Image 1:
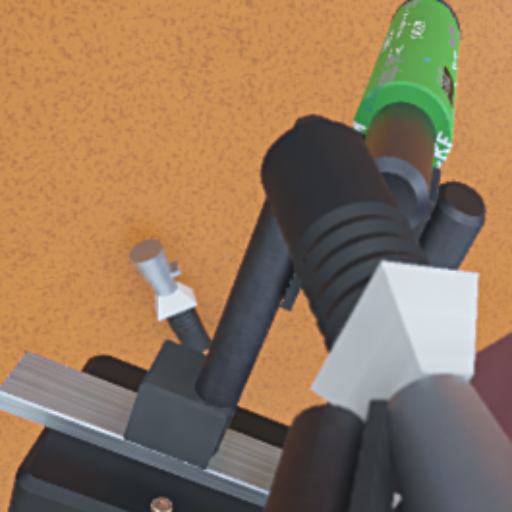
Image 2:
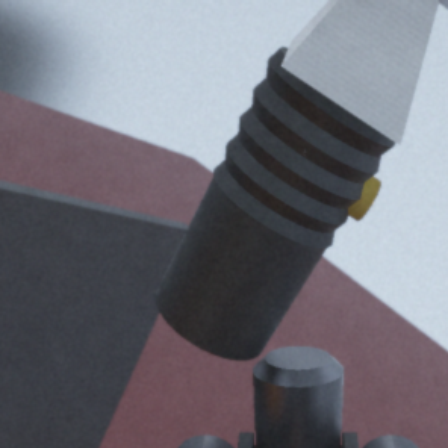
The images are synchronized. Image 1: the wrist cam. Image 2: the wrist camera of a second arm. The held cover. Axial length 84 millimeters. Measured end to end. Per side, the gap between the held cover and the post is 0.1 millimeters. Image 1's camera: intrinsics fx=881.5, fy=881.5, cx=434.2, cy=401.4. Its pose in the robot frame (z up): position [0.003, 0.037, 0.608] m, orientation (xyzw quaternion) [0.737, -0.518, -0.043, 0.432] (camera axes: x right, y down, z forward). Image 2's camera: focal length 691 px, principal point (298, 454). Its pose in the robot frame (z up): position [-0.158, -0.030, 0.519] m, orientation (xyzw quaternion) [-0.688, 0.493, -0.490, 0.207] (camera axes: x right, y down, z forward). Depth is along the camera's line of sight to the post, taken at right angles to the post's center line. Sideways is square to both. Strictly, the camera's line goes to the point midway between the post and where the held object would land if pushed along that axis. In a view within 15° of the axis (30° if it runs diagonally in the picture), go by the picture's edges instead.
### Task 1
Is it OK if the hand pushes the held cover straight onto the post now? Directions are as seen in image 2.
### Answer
No. Tilt the held cover's back end 30° to the left and 11° away from the viewer, pivoting on its leading end. Move the held cover 13.7 mm to the right and 3.0 mm toward the viewer. Then push it straight on.
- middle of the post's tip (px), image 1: (387, 201)
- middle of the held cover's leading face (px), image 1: (314, 166)
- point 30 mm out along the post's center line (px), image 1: (370, 275)
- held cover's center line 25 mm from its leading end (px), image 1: (362, 269)
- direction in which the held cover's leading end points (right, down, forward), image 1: [-0.36, -0.77, 0.53]
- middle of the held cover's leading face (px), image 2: (210, 322)
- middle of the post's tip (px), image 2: (298, 357)
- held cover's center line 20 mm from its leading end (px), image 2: (271, 212)
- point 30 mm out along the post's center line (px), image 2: (298, 150)
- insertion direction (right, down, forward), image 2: [0.00, 0.88, 0.48]
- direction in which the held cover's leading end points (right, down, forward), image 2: [-0.51, 0.68, 0.53]
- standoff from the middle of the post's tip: 5.0 mm
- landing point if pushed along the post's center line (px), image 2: (211, 352)
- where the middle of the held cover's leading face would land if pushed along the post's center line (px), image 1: (318, 156)

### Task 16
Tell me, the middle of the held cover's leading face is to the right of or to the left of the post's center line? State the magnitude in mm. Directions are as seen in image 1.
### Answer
left, 13.6 mm

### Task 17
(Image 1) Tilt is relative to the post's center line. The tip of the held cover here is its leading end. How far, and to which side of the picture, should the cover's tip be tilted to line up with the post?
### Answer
29° to the right

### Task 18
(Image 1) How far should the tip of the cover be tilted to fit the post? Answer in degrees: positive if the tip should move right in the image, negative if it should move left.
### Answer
+29°
